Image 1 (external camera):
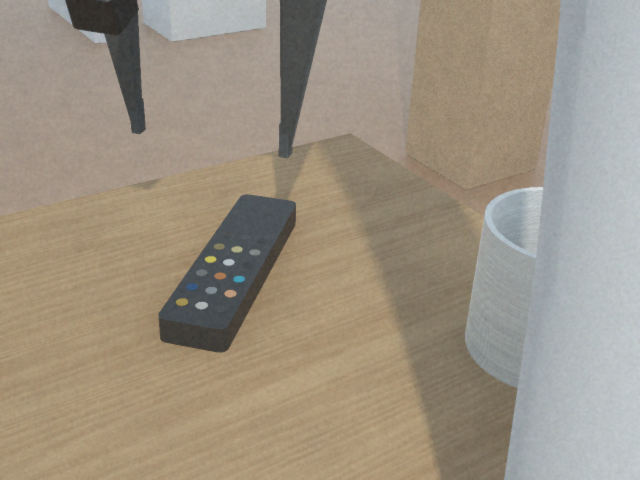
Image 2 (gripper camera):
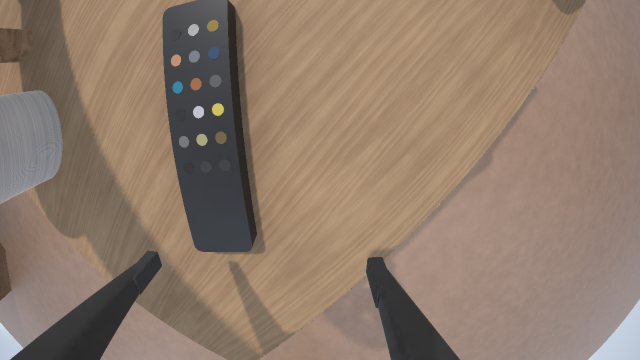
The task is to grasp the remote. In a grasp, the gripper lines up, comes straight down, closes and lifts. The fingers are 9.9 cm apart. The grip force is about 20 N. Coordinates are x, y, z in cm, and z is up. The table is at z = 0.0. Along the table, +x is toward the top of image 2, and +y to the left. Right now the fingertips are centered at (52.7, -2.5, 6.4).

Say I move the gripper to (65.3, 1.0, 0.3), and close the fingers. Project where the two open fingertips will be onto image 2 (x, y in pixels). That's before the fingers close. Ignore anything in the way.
(145, 28) and (292, 6)

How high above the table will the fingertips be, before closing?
0.3 cm

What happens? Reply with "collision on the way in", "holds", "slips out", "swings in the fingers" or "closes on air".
holds

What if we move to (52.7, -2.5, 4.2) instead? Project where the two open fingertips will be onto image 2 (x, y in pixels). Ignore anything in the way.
(178, 236) and (359, 239)

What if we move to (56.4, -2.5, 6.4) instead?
(142, 188) and (373, 186)

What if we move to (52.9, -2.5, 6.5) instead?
(159, 256) and (366, 263)

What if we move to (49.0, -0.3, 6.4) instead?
(149, 307) and (317, 322)

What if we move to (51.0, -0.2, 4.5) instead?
(151, 261) and (315, 271)

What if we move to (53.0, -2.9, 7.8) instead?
(152, 270) and (381, 278)

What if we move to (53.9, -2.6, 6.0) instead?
(159, 235) and (369, 238)

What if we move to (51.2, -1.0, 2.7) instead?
(172, 244) and (327, 249)
